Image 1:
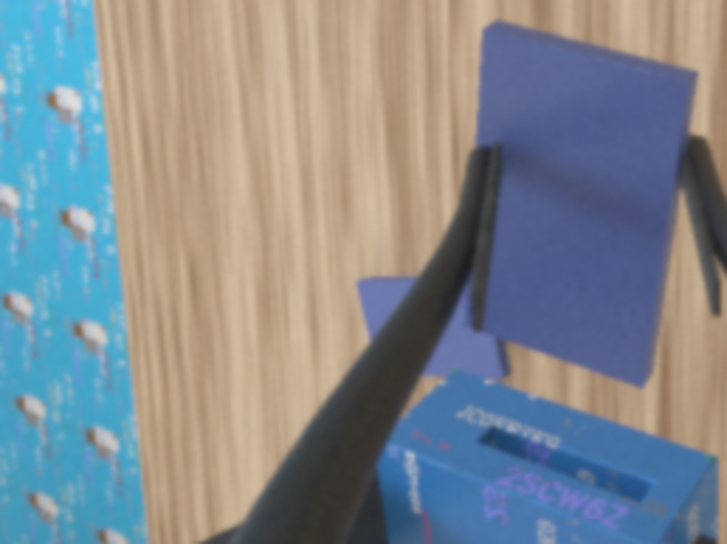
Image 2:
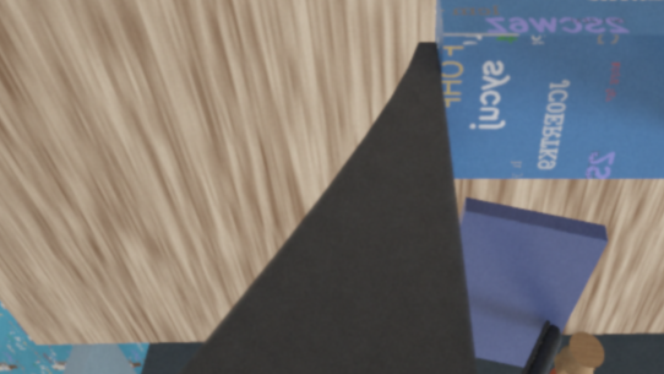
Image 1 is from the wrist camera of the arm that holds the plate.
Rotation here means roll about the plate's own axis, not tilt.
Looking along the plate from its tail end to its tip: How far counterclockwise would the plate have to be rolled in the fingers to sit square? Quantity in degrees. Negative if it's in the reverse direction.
25
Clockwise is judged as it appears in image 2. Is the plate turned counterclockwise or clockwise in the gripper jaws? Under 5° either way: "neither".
Counterclockwise
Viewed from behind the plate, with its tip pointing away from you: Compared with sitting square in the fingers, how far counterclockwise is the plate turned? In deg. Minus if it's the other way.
-25
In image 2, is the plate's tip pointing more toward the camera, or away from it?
Toward
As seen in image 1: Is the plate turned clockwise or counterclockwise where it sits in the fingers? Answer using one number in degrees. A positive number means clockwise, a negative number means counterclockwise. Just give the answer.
25
